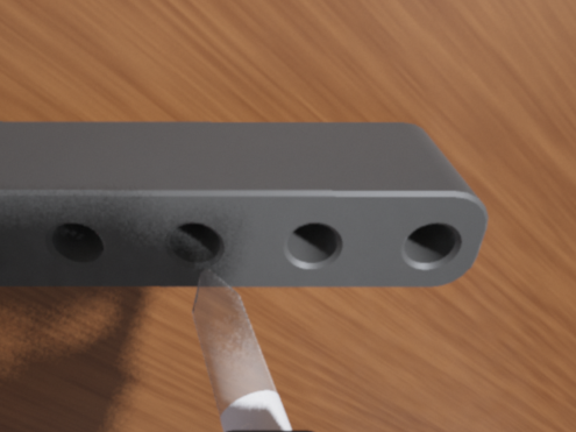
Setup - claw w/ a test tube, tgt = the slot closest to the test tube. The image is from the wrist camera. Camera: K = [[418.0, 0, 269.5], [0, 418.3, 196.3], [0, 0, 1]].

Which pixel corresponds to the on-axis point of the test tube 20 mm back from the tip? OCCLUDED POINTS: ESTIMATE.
(227, 340)
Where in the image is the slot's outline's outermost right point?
(219, 251)
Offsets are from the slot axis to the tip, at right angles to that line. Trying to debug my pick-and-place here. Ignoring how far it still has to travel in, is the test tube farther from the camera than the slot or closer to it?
Farther
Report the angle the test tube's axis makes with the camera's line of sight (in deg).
50
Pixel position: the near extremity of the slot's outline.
(198, 226)
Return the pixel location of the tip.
(206, 273)
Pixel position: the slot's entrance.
(194, 246)
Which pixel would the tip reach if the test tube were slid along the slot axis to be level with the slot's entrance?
(207, 264)
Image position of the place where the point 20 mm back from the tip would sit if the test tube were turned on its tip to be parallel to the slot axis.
(193, 337)
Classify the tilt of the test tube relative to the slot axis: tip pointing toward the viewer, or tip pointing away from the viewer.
toward
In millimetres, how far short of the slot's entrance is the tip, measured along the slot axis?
3.4 mm
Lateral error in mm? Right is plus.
4.3 mm
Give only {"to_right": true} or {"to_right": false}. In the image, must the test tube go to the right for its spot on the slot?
{"to_right": false}
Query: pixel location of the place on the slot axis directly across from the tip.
(192, 255)
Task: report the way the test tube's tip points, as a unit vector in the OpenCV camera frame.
[-0.35, -0.60, 0.72]
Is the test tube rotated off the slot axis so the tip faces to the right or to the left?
left
